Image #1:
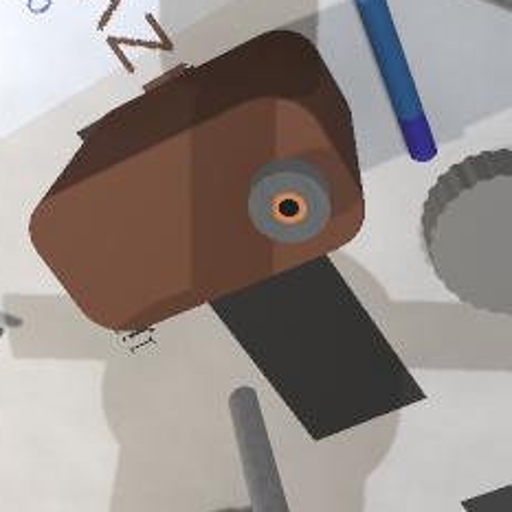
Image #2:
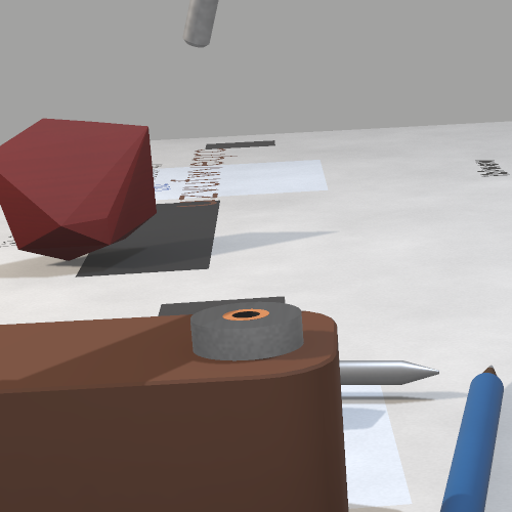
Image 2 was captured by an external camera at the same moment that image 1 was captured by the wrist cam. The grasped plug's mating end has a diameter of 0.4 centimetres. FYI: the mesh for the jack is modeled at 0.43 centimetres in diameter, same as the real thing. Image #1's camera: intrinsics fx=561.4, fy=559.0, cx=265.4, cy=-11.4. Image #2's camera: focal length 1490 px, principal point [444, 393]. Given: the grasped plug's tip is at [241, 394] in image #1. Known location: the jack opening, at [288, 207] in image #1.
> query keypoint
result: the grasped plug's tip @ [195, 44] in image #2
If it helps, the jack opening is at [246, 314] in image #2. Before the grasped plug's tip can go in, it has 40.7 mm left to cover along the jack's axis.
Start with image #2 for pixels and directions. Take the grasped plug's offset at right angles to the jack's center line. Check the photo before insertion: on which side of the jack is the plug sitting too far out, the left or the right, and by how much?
The left, 4.2 mm
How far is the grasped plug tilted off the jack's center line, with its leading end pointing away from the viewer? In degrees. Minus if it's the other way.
12
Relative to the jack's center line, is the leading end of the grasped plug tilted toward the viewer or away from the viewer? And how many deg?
away, 12°
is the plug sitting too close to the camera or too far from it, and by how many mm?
too far from the camera, 3.0 mm
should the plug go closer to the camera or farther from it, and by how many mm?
closer to the camera, 3.0 mm
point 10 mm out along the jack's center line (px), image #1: [287, 241]
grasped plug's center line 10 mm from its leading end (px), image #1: [260, 471]
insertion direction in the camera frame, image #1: [0.07, -0.26, 0.96]
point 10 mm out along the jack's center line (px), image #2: [240, 251]
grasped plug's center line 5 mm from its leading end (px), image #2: [202, 11]
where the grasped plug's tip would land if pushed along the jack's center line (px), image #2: [218, 312]
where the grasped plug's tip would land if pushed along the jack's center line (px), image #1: [264, 206]
